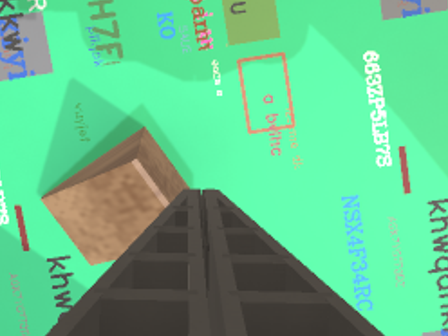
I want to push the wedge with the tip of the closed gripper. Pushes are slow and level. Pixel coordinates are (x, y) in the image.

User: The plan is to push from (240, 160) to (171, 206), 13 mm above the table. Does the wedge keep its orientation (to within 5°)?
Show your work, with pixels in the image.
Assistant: In the image, it goes mostly left.
The center of mass is at (129, 198).
The push's line passes below the center of mass.
Pushing left, below the center of mass, turns it clockwise.
Answer: No.
